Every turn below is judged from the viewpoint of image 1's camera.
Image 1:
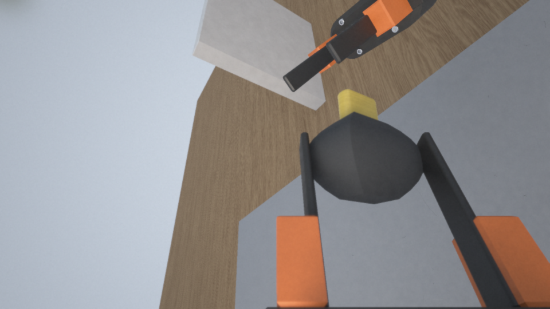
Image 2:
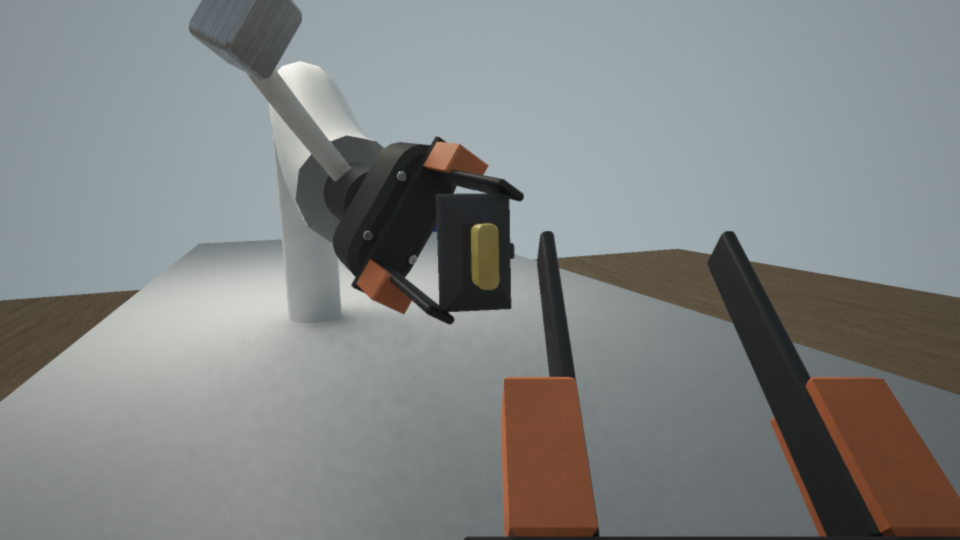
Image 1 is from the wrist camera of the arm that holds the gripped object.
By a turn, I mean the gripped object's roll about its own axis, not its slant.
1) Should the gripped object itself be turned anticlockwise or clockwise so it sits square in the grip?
anticlockwise
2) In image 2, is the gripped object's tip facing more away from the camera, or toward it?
toward
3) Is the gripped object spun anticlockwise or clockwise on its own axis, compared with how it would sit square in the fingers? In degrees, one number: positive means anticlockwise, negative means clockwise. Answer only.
-31
